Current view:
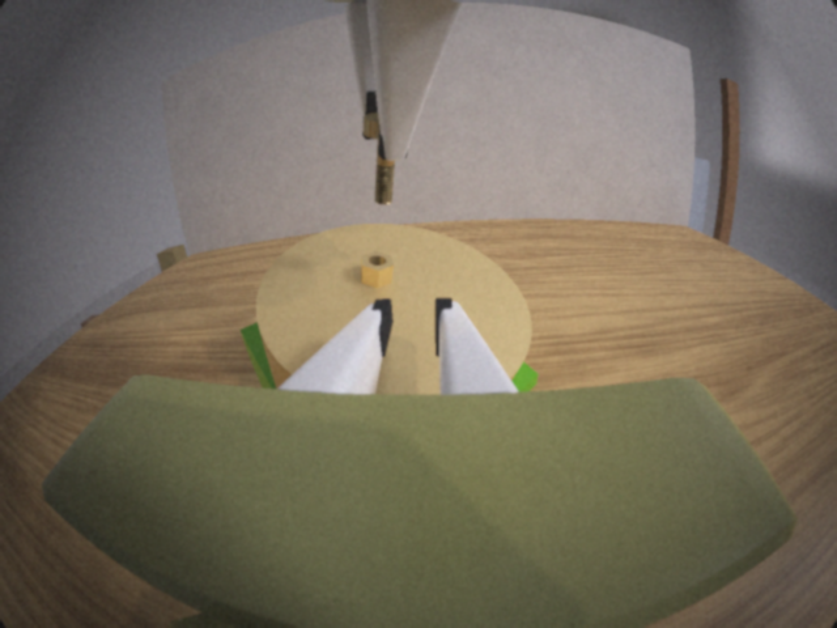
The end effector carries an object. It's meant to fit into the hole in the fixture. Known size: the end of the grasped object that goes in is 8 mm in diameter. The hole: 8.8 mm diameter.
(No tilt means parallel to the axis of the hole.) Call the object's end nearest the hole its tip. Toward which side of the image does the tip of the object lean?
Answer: Right

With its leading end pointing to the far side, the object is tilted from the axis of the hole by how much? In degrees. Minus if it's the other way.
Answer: 5

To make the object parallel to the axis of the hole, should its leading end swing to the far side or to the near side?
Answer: Near side

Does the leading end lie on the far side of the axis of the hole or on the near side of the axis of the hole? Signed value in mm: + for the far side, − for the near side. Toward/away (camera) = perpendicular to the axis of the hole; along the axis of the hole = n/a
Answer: 1

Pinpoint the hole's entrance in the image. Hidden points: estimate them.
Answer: x=377, y=260

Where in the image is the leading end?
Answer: x=383, y=201

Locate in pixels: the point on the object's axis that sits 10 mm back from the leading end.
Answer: x=384, y=180

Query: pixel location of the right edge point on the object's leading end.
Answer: x=392, y=201

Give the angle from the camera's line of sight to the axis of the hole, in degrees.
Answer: 56

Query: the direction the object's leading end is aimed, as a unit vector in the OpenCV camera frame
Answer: [-0.11, 0.66, 0.74]

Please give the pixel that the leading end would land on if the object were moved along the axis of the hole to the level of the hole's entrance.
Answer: x=376, y=259
